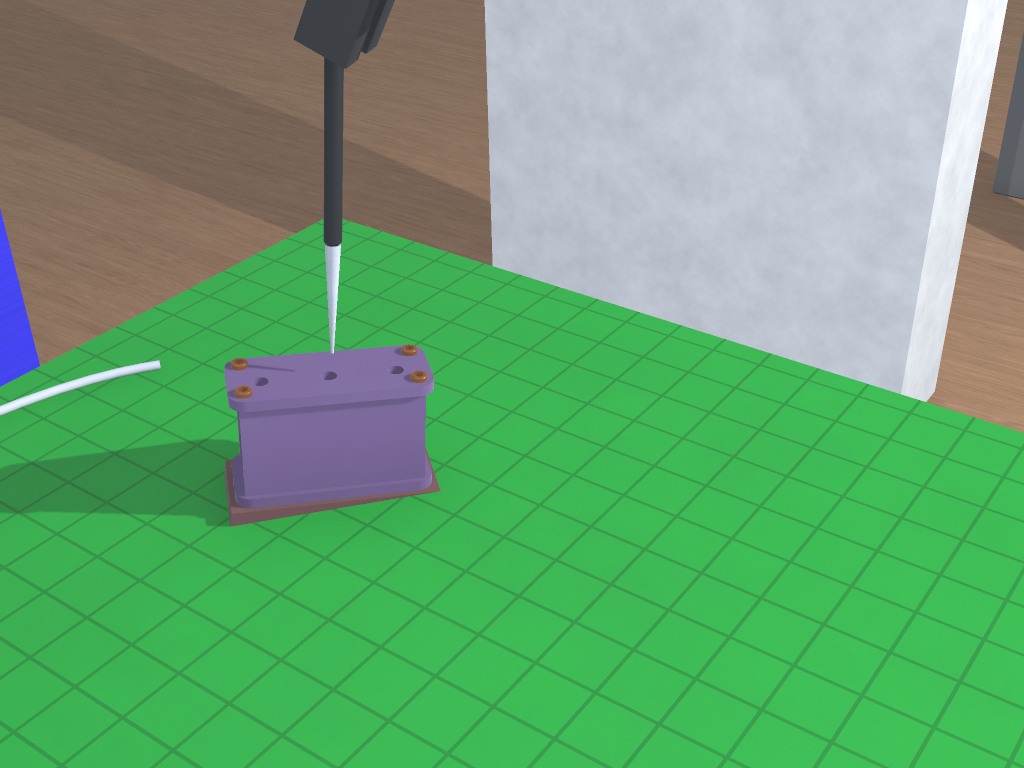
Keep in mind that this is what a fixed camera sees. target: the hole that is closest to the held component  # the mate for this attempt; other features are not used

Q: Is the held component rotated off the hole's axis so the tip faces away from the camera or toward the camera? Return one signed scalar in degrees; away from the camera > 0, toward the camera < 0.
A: -3
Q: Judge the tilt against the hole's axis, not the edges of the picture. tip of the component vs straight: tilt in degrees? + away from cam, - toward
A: -3°
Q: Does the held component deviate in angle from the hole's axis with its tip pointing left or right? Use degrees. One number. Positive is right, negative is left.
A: -2
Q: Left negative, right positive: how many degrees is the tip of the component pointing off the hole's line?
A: -2°
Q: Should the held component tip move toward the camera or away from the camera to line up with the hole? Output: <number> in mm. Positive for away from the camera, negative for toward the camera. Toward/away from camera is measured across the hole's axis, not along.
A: -1.1
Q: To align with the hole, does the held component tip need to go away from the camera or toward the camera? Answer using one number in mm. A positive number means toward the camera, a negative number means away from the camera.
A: 1.1
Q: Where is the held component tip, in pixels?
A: (332, 352)
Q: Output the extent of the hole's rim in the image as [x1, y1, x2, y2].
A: [320, 371, 337, 379]
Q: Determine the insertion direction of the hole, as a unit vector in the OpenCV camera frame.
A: [-0.05, 0.85, 0.52]
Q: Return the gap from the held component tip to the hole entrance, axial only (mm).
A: 8.8 mm
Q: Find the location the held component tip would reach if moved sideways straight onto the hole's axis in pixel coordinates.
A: (328, 354)
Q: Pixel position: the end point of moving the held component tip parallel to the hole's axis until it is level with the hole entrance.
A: (332, 374)
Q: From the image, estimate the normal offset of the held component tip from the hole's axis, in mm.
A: 1.8 mm
